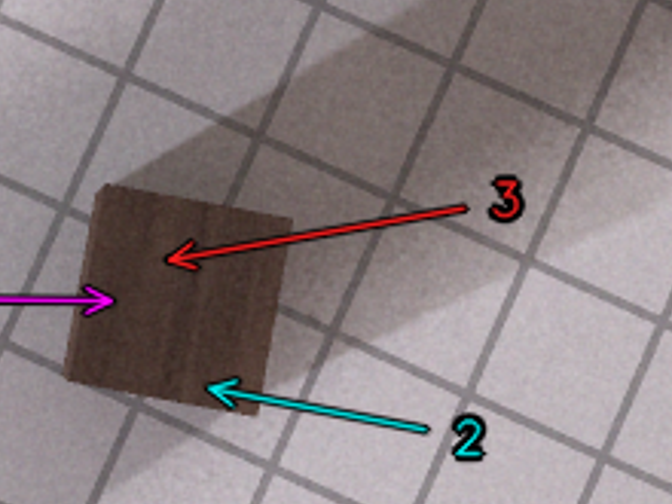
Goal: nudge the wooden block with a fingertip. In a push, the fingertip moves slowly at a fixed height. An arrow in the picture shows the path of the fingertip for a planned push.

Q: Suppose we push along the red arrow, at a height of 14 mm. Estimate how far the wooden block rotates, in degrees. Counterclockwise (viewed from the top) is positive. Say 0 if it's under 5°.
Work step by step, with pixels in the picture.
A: The push goes from (464, 208) to (169, 260).
In the picture, it goes mostly left.
The center of mass is at (172, 300).
The push's line passes above the center of mass.
Pushing left, above the center of mass, turns it counterclockwise.
Answer: 39
